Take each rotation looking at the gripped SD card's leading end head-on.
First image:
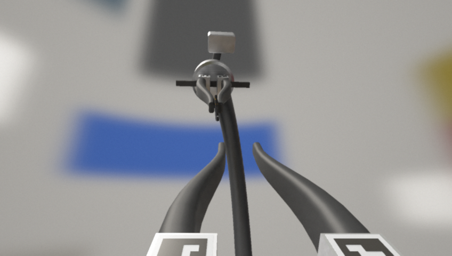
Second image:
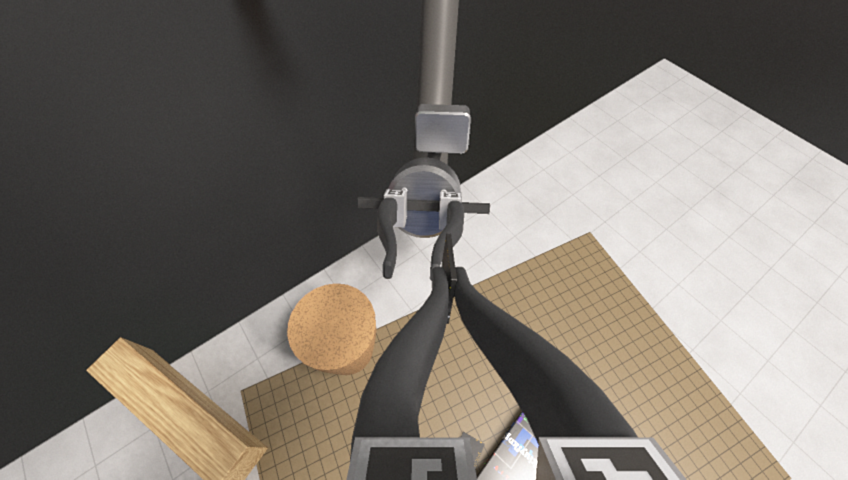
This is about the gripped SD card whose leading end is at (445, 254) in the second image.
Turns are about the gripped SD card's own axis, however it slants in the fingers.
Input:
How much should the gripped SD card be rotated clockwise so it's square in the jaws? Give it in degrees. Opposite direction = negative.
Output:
4.9
